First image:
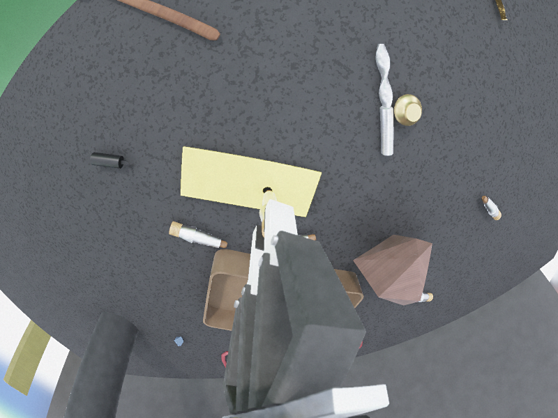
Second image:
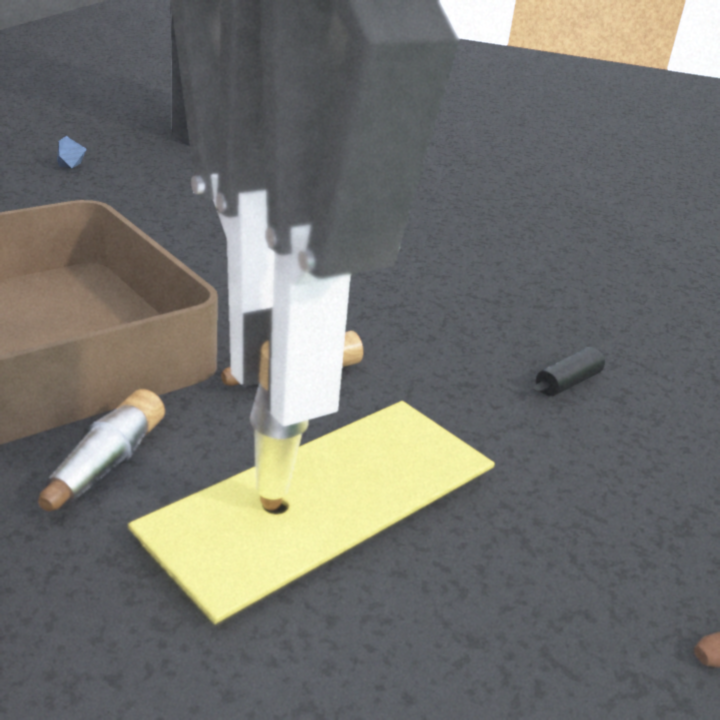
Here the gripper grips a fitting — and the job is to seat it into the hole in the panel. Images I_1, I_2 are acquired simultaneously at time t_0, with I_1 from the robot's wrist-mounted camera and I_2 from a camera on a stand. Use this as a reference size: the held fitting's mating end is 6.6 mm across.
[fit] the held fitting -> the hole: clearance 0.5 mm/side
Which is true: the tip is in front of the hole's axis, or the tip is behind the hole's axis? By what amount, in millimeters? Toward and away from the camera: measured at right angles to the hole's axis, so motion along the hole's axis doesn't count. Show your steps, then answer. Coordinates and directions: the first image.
The first image: tip at [269, 192], hole at [267, 191]
The second image: tip at [270, 504], hole at [275, 505]
Let g be the gap along the axis, d the offset away from the first image's camera, and s the offset to the right in the first image
s ≈ 1.3 mm
In the first image it looks 1.3 mm out along the axis: 0.49 g + 0.87 d - 0.01 s = 1.3
In the second image it looks 0.3 mm out along the axis: 0.75 g + 0.39 d - 0.53 s = 0.3
Solving: g = 0.8 mm, d = 1.1 mm
Final answer: 1.1 mm behind
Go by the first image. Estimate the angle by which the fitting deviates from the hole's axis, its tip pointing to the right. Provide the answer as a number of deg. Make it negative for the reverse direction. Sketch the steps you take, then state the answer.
Tip at [269, 192]
10 mm back along its center line: [269, 198]
If it were straight, that would be at [269, 199]
The difference has a component of 0.3 px to the right
At about 1.31 px/mm, that's 0.3 / 1.31 = 0.2 mm
Its rear end leans asin(0.2 / 10) = 1° that way, so its tip points to the left
Final answer: -1
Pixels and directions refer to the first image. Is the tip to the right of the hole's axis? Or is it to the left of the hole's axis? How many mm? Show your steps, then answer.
Tip at [269, 192], hole at [267, 191]
Gap along the axis ≈ 0.8 mm
Pushed straight in, it lands at [269, 192]
Its miss has a component of 1.6 px to the right
Scale that way ≈ 1.25 px/mm
Offset = 1.6 / 1.25 = 1.3 mm
Final answer: 1.3 mm right
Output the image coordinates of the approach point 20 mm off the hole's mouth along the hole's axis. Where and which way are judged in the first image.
[267, 204]
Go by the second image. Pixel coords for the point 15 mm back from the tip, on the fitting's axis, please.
[274, 465]
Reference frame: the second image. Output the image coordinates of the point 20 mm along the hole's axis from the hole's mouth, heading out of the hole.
[279, 451]
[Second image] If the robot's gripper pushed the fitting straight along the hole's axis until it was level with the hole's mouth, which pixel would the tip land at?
[270, 506]
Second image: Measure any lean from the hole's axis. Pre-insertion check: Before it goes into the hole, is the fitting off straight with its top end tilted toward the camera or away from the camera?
Its top end is tilted 3° toward the camera.
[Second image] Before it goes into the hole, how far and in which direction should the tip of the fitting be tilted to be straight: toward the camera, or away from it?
3° toward the camera
